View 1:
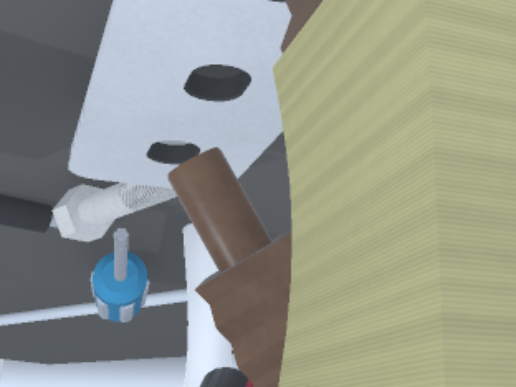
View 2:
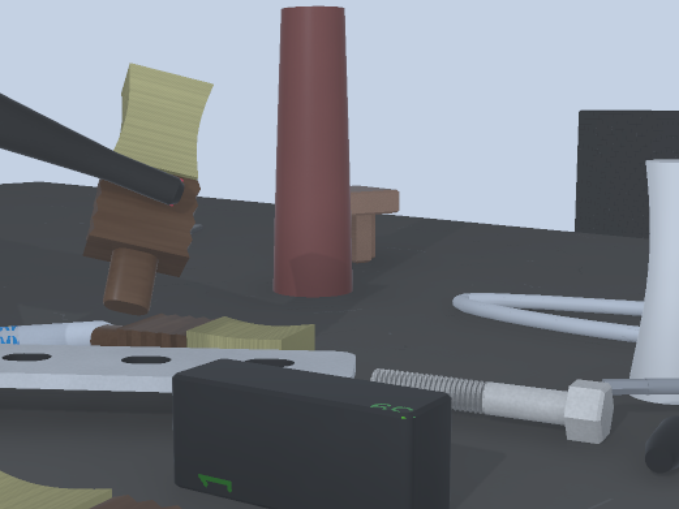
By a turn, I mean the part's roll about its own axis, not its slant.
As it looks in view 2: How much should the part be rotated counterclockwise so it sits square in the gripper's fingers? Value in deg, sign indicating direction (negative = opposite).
-7
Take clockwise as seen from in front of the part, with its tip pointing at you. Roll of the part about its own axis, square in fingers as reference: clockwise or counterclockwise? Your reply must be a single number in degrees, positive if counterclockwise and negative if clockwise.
7
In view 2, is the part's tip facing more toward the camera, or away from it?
Toward
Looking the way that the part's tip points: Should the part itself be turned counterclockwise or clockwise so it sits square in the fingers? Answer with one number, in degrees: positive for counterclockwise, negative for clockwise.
7
